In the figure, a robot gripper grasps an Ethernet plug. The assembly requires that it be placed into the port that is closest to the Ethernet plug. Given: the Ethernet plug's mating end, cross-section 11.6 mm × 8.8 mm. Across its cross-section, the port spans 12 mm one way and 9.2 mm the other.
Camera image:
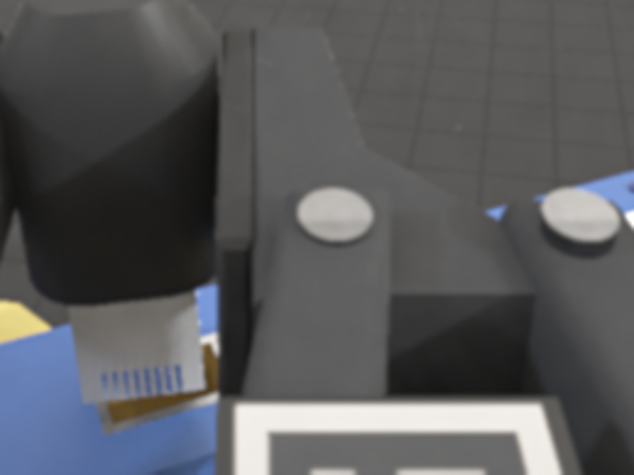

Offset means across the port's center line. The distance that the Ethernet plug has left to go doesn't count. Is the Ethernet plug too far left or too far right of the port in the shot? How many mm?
Left, 1.8 mm
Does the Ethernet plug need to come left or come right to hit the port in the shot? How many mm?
Right, 1.8 mm
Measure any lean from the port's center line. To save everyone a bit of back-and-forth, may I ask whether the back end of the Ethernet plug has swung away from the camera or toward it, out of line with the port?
Toward
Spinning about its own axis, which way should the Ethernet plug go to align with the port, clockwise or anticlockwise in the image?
It should go anticlockwise.
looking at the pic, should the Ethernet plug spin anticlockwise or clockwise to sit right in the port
anticlockwise
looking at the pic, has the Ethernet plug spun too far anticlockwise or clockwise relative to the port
clockwise
